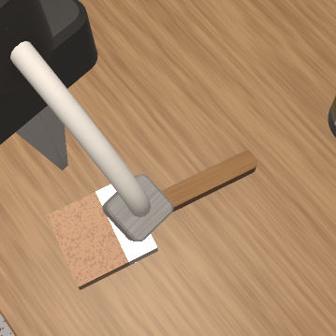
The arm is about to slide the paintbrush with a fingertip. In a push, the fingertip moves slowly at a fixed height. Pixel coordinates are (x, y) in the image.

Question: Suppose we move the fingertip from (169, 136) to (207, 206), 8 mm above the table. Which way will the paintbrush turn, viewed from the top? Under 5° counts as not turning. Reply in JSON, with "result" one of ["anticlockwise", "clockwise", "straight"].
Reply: {"result": "clockwise"}
